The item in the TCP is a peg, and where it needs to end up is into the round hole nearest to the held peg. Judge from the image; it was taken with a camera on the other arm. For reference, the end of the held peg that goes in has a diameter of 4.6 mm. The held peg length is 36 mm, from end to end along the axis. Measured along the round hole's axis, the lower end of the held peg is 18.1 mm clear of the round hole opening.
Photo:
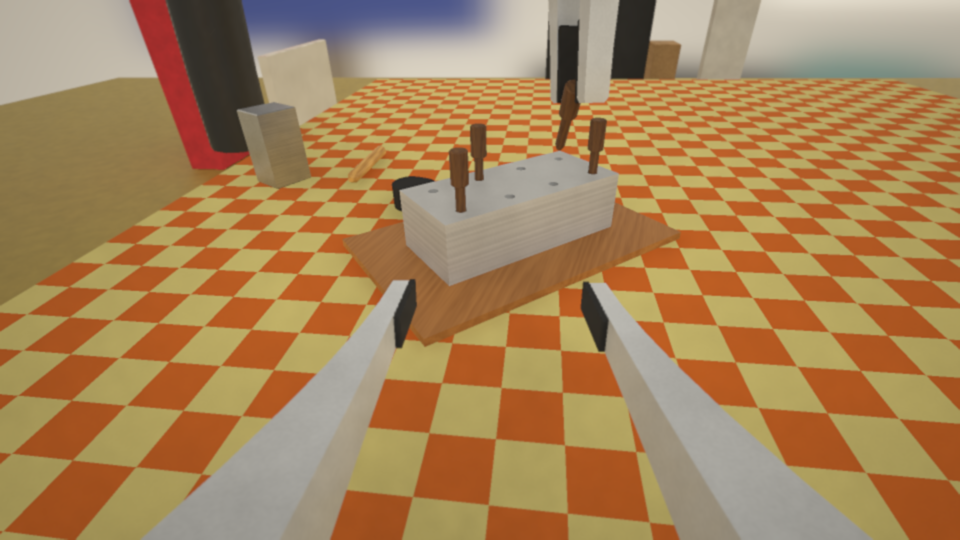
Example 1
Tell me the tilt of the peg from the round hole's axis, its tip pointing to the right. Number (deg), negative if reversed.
-7
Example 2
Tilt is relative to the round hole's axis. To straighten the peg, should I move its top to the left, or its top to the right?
Top to the left
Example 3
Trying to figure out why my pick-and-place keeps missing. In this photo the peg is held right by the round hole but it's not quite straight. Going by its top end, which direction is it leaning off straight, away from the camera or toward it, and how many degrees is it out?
Toward the camera, 31°
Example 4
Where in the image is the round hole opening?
(553, 183)
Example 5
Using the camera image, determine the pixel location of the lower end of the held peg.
(559, 148)
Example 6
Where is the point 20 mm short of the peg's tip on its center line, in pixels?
(567, 116)
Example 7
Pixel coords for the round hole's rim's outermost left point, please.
(548, 183)
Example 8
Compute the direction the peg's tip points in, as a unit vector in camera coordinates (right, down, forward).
[-0.02, 0.44, 0.90]
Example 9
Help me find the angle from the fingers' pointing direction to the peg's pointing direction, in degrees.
44
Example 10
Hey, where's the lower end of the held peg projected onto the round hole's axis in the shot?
(555, 147)
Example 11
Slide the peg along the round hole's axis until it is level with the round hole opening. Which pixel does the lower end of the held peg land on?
(556, 185)
